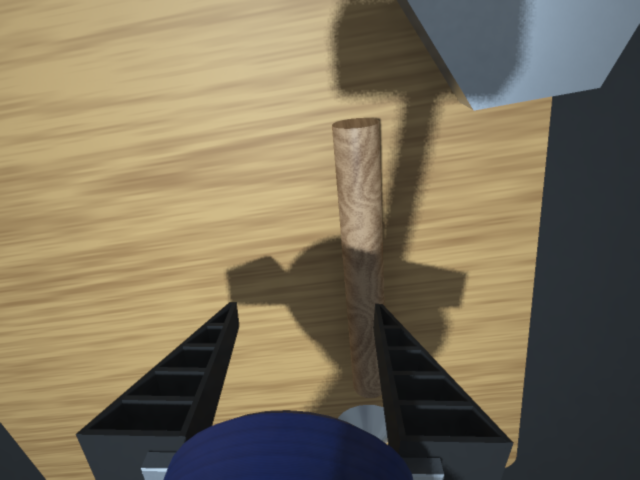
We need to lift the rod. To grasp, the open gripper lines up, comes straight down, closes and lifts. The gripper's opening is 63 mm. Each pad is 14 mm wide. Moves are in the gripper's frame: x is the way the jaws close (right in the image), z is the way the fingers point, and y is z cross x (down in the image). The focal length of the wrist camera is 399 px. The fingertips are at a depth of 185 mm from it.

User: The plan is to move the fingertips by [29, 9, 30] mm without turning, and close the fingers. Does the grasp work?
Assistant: No.

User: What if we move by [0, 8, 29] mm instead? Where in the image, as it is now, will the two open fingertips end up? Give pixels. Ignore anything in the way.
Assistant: [250, 292] and [367, 294]

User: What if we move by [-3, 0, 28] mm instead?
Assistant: [244, 280] and [364, 281]
